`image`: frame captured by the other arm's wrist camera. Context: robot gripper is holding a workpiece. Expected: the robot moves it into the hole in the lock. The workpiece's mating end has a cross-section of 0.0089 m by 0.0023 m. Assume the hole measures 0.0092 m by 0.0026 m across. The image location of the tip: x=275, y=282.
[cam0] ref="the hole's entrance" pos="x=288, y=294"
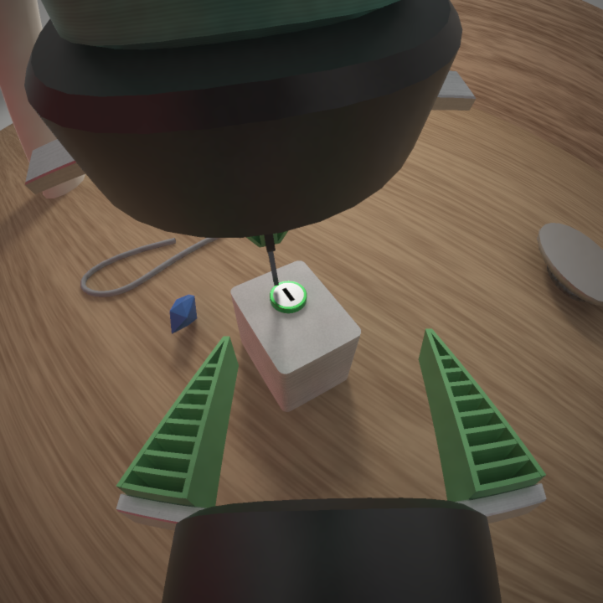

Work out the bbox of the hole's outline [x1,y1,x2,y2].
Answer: [281, 287, 295, 301]

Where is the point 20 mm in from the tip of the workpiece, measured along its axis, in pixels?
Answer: x=270, y=254

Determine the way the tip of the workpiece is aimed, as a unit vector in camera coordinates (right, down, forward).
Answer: [0.06, 0.59, 0.81]

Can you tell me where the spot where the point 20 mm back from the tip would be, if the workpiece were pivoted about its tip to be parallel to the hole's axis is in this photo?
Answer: x=274, y=252

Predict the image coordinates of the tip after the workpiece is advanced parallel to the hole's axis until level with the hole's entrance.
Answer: x=276, y=287

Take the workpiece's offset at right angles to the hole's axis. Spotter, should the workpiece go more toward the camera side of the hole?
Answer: Yes

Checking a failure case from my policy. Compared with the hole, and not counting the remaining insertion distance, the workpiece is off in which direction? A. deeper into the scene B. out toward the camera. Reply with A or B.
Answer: A

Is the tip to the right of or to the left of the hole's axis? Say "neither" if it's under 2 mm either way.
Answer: Left

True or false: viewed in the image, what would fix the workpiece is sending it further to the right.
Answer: True

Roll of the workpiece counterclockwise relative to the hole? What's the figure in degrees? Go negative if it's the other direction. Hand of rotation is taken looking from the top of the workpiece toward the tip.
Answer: -18.3

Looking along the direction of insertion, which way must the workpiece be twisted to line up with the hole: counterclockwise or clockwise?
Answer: counterclockwise

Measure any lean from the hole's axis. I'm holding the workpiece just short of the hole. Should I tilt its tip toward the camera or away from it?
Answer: Toward the camera.

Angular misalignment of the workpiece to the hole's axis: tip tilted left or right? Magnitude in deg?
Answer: 4.7° right

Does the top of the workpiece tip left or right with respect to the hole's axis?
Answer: Left

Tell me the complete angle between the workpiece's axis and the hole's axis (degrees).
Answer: 5.3
